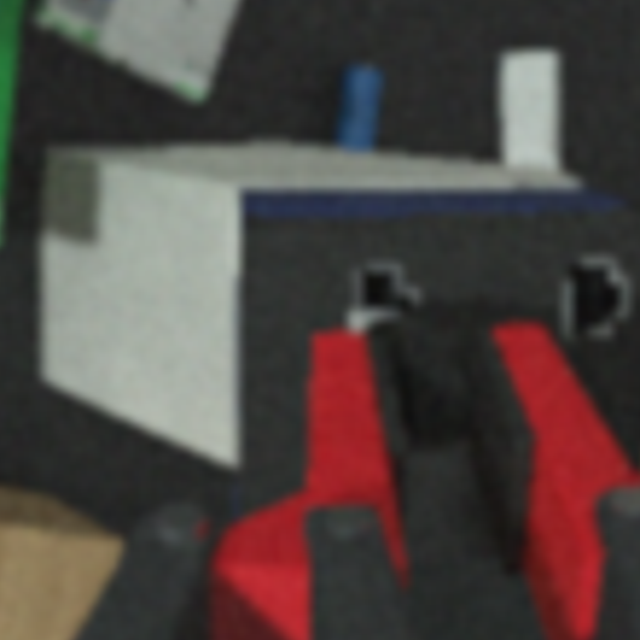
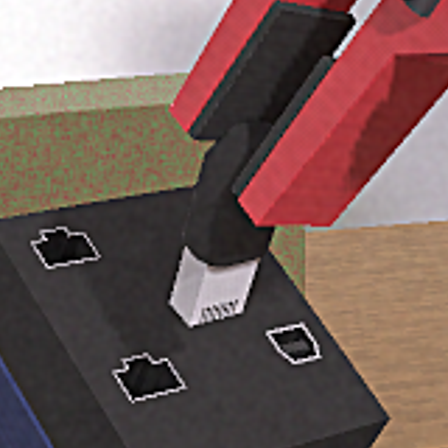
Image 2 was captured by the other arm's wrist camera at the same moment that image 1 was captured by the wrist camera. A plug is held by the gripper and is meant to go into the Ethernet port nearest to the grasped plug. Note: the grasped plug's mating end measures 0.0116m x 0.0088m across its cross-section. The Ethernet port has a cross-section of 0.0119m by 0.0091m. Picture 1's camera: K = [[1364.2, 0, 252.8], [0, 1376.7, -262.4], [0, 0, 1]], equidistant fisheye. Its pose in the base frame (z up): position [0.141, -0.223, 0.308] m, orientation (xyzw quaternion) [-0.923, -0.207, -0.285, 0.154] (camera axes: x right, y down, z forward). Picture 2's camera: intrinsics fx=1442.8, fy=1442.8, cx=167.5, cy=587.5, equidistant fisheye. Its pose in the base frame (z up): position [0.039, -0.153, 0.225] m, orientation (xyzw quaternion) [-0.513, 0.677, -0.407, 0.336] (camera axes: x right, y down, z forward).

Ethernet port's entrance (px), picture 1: (377, 305)
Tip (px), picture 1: (371, 349)
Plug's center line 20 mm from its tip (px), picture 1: (404, 375)
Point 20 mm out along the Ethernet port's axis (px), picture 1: (390, 331)
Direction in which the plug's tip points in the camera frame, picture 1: [-0.13, 0.25, 0.96]
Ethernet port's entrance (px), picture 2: (149, 380)
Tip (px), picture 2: (205, 308)
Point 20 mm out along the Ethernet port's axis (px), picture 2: (182, 311)
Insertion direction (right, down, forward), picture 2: [-0.30, 0.52, 0.80]
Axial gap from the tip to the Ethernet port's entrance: 24 mm
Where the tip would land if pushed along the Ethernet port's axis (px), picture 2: (165, 389)
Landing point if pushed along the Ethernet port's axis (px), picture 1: (358, 317)
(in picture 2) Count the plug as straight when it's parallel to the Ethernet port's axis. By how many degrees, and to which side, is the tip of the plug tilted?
7° to the right
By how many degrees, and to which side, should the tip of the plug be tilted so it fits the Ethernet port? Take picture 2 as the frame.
7° to the left
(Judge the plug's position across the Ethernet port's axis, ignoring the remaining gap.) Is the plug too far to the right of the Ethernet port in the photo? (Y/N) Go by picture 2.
Y
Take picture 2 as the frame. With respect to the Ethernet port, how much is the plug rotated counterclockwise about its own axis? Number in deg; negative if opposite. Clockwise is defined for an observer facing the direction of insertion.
1
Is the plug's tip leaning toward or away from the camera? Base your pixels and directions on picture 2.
It's leaning toward the camera.
